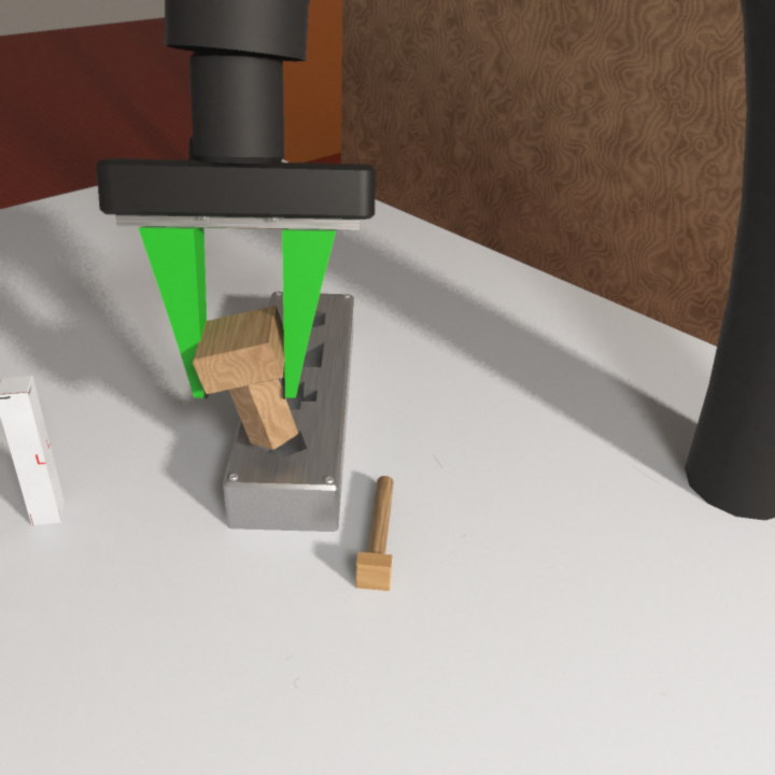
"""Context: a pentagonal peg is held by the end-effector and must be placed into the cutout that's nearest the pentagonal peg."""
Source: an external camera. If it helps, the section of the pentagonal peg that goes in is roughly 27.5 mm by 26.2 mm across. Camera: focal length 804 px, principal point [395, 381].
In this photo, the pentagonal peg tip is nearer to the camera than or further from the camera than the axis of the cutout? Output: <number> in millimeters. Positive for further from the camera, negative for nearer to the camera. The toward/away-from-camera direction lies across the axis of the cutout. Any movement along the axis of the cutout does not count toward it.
-5.9
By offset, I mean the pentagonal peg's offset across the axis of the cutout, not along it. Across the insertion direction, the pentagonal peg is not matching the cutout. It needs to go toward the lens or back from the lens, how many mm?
Back from the lens, 5.9 mm.
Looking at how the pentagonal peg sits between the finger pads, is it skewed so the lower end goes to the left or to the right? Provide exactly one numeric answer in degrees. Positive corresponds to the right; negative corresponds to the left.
15
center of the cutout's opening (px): [283, 442]
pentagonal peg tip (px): [275, 435]
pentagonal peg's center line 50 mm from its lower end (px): [247, 362]
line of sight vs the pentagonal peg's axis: 55°
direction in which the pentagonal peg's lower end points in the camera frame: [0.22, 0.80, 0.55]
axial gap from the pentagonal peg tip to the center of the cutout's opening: 10.5 mm
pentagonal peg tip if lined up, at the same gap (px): [283, 428]
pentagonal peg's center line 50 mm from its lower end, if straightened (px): [272, 360]
